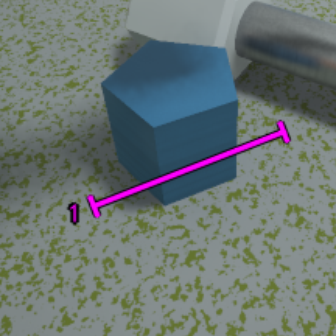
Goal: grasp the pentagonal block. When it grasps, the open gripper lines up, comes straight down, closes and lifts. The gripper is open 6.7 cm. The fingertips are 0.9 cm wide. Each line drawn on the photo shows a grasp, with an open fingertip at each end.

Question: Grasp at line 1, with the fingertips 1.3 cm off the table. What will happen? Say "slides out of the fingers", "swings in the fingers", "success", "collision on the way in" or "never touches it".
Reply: success
